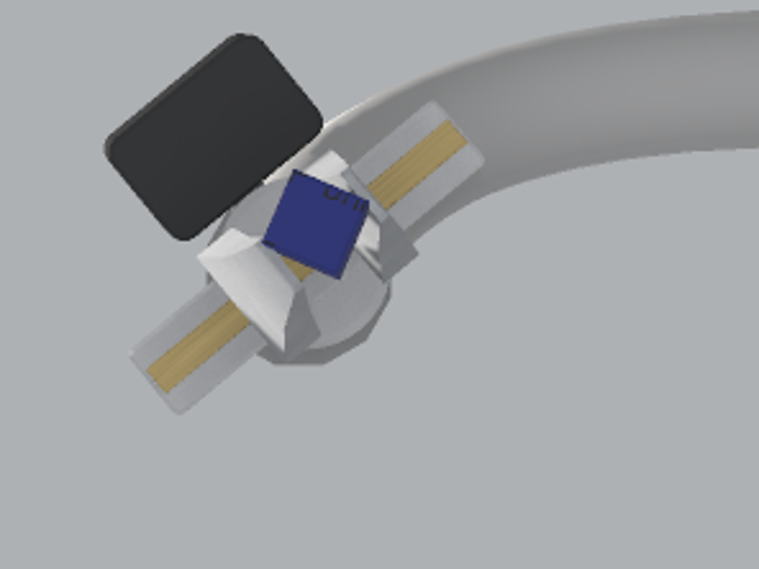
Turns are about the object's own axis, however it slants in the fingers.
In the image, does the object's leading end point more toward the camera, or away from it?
Toward
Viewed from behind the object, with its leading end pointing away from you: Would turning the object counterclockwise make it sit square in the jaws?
Yes
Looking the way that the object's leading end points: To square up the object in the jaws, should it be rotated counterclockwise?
Yes
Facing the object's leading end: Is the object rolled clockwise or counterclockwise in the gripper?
Counterclockwise
